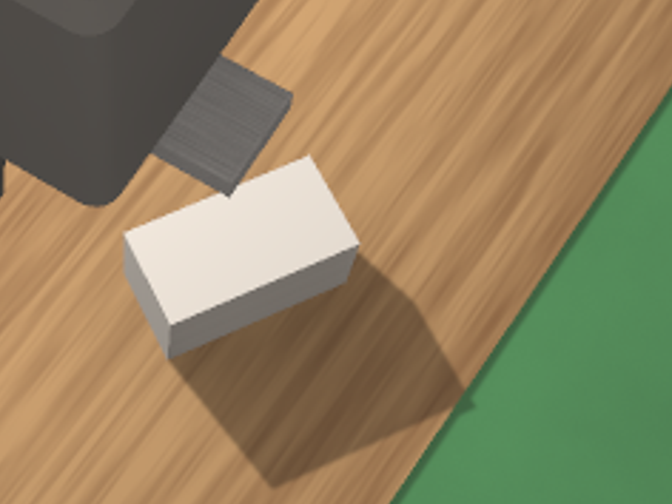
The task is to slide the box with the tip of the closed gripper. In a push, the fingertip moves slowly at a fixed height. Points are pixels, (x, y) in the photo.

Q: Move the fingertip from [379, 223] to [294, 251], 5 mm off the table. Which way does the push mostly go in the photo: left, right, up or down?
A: left

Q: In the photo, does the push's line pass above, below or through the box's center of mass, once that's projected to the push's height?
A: Through it

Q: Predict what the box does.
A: It slides along with almost no turn.
